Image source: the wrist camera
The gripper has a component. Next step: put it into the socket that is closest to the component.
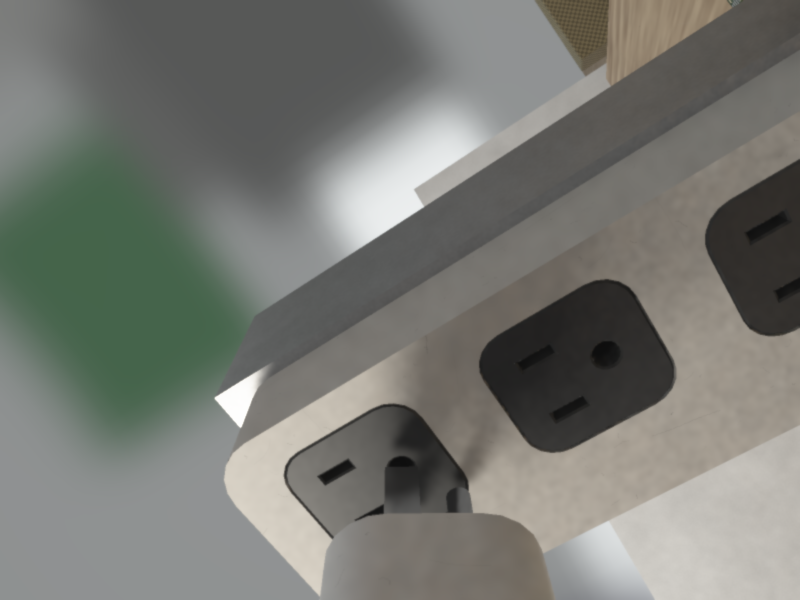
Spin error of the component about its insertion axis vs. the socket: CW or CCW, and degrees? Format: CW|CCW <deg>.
CW 34
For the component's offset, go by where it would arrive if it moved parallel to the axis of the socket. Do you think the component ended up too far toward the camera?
No
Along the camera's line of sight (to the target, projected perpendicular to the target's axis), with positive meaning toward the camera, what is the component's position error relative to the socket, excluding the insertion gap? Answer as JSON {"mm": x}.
{"mm": -1.4}
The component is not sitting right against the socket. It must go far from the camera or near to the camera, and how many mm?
Near to the camera, by 1.4 mm.
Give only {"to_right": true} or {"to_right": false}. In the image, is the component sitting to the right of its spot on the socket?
{"to_right": true}
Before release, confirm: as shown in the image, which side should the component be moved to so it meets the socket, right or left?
Left
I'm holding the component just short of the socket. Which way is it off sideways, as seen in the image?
Right.
